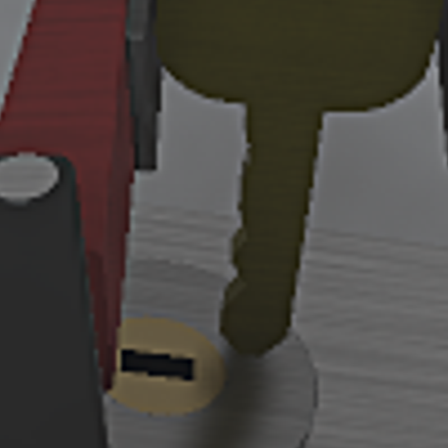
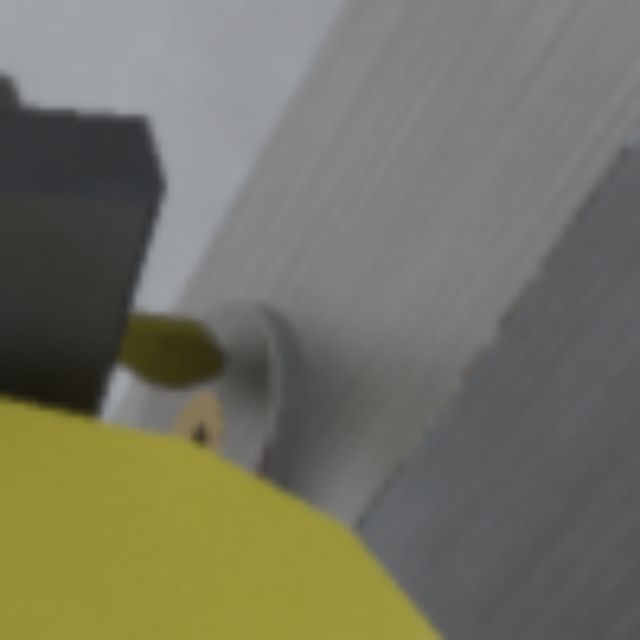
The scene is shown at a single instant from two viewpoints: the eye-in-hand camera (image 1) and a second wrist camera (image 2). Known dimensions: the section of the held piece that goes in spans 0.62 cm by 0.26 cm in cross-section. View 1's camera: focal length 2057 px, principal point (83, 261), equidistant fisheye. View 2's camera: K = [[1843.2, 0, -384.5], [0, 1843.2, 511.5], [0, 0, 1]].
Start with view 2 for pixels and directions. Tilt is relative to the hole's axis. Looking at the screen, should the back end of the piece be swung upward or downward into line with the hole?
upward

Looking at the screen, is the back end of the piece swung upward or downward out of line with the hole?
downward

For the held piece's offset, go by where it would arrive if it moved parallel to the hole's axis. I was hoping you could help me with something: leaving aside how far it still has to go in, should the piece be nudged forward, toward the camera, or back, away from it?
back

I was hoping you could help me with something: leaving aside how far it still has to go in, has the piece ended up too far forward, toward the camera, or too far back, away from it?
forward

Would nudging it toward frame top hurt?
Yes
